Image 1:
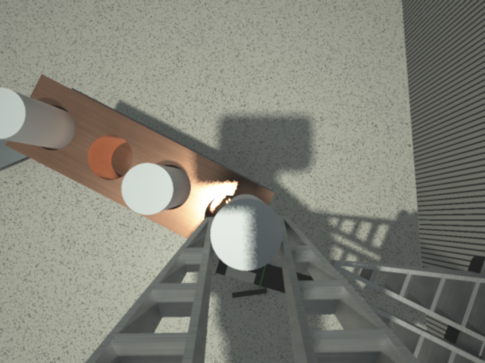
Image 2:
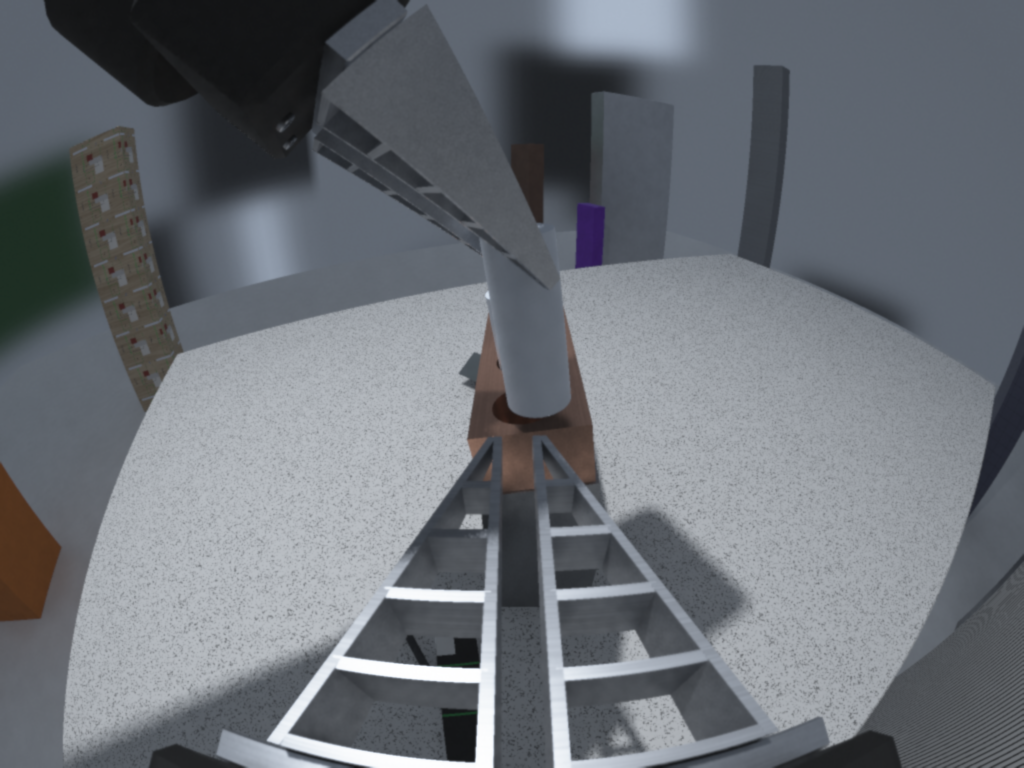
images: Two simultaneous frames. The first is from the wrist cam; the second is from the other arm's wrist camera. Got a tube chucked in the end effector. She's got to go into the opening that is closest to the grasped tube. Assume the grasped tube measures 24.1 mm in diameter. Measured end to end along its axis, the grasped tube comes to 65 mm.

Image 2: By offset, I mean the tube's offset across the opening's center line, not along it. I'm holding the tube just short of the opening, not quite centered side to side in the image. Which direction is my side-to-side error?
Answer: Rightward.

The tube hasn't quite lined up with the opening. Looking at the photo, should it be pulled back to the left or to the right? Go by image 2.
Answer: It should be pulled back to the left.

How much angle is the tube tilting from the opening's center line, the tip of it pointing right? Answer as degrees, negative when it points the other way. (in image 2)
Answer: -1

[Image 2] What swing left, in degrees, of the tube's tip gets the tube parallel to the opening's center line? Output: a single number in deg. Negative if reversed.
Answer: -1

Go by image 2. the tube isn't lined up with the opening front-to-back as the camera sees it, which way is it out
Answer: forward, toward the camera

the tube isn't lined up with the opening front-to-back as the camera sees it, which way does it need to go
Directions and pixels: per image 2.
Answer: back, away from the camera

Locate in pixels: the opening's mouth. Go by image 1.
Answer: (226, 217)

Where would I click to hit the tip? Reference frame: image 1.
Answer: (245, 215)

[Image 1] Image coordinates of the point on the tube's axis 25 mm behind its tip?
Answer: (245, 220)

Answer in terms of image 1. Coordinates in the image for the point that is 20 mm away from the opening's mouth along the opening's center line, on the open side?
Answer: (224, 222)

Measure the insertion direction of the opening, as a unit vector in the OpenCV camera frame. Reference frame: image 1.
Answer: [0.01, 0.00, 1.00]

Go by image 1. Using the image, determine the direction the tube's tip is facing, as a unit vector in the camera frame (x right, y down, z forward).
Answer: [0.01, 0.02, 1.00]

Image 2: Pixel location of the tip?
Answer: (539, 400)

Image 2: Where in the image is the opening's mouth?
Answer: (524, 404)

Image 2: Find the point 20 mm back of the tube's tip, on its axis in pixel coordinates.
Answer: (533, 354)

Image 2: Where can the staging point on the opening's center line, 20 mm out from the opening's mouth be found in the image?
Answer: (516, 361)

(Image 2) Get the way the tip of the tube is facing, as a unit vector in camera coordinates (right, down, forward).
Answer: [0.14, 0.85, 0.51]

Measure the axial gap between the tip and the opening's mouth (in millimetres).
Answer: 6.9

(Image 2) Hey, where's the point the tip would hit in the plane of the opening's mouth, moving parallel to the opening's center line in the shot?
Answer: (541, 415)

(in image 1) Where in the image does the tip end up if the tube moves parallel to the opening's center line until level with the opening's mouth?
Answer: (245, 213)
